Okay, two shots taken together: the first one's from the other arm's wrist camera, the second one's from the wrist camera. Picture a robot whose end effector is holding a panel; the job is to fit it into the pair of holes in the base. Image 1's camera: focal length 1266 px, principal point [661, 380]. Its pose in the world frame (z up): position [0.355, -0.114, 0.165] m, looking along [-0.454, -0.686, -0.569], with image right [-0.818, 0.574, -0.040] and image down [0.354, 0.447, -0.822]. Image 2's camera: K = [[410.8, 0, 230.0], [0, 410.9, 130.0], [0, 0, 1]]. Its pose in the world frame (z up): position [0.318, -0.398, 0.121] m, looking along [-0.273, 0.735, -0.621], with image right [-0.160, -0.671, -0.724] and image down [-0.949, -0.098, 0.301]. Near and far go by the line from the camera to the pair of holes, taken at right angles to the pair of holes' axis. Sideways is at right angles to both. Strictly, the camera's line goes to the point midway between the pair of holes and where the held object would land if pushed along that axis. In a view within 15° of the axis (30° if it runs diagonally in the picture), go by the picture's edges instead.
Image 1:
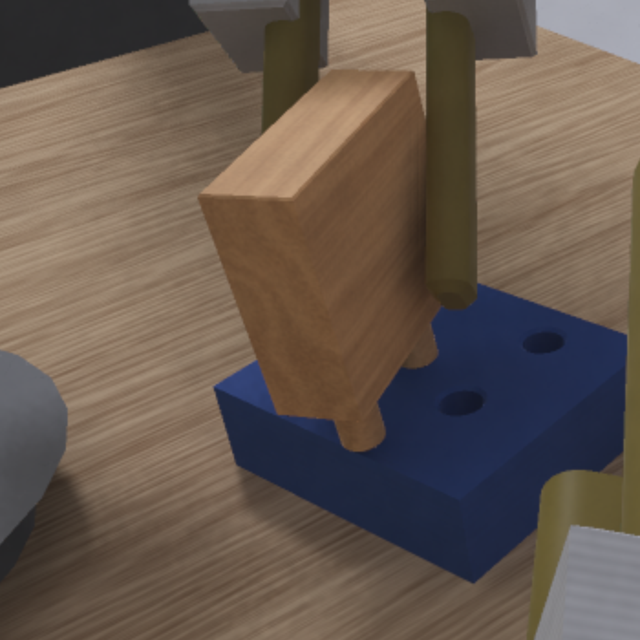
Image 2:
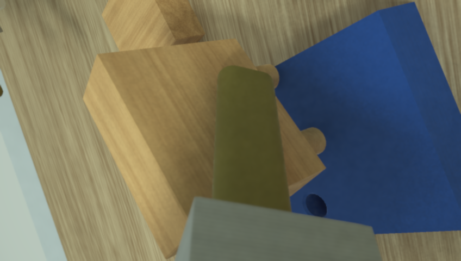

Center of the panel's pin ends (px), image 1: [392, 397]
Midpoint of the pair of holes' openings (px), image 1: [503, 369]
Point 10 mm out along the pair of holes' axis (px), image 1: [497, 327]
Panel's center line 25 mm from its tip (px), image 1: [361, 291]
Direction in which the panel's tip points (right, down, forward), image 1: [0.10, 0.79, 0.60]
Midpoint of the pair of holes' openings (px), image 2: [300, 172]
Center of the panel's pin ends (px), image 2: [292, 107]
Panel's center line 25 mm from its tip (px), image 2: [235, 124]
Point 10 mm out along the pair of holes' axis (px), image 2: [281, 183]
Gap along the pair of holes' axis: 2.2 mm
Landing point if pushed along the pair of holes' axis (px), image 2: [296, 105]
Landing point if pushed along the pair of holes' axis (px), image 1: [394, 406]
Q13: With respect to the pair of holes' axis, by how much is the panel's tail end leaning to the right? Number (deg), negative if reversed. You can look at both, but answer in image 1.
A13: -4.1
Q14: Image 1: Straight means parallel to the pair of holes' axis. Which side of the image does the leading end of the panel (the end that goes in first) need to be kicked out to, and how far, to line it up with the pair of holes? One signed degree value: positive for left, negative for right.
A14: 4.1°
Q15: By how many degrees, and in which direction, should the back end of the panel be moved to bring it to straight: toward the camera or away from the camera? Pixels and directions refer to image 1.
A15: 1.8°, away from the camera
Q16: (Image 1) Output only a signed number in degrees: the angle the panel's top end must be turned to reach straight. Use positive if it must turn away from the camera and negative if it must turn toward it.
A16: 1.8
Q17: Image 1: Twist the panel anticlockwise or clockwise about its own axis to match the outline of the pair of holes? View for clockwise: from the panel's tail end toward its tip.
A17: Clockwise
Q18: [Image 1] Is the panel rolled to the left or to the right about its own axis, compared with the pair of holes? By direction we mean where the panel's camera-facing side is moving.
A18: Right
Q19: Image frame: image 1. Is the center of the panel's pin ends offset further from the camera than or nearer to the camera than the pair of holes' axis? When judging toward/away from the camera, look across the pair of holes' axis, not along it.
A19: Nearer
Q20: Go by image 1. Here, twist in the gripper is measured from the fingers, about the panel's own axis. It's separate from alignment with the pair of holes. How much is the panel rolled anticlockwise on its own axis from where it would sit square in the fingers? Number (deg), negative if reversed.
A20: -15.4
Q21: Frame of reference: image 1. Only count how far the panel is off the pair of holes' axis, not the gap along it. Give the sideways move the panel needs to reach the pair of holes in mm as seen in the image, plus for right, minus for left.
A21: +22.6 mm
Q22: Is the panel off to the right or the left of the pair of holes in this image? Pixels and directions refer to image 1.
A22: The left
